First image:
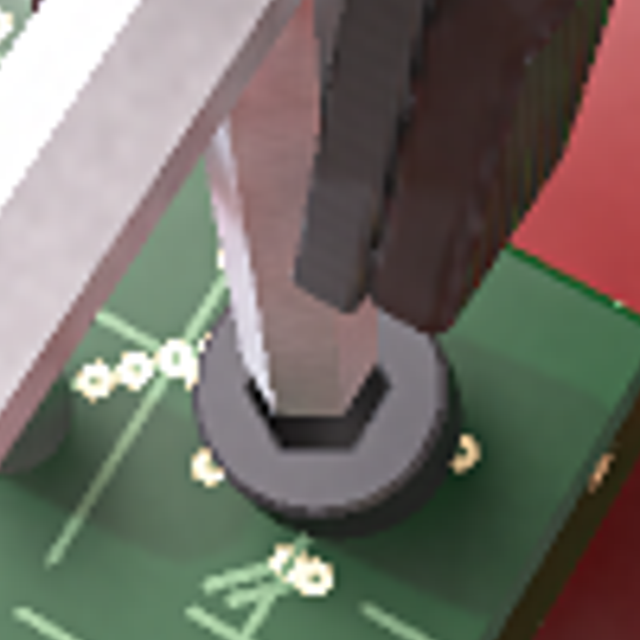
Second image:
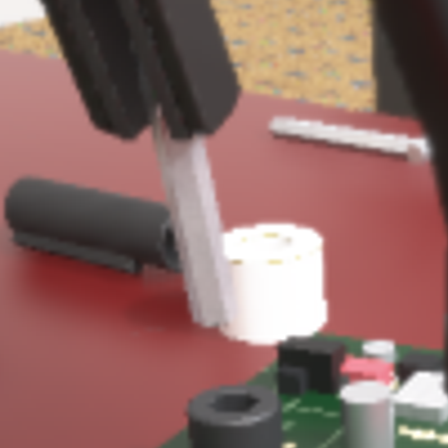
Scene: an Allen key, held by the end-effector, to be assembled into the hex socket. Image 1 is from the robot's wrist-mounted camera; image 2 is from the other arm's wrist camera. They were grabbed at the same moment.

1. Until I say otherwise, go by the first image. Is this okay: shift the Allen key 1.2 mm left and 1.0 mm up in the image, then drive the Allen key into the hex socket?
No. Tilt the Allen key's back end 6.6 degrees left and 3.3 degrees down in the image, pivoting on its leading end. Then make that move, and guide it straight in.
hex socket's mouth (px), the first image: [318, 387]
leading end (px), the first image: [310, 359]
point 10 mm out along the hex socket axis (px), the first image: [286, 344]
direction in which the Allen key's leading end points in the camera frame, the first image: [0.13, 0.38, 0.92]
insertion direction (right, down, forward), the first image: [0.24, 0.32, 0.92]
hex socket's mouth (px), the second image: [233, 402]
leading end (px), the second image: [217, 319]
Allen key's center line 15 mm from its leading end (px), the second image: [193, 208]
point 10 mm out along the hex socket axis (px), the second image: [227, 329]
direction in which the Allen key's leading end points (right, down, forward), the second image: [0.14, 0.89, 0.43]
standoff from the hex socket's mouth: 11.1 mm
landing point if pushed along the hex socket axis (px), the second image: [224, 399]
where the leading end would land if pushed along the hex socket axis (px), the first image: [343, 407]
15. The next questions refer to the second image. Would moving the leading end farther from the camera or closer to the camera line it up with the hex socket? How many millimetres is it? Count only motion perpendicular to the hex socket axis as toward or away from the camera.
1.0 mm closer
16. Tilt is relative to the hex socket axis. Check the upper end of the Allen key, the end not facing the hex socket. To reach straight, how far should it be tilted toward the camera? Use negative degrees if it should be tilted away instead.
-3.2°
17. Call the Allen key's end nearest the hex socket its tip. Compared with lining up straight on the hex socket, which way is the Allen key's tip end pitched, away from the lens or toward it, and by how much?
Away from the lens, 3.2°
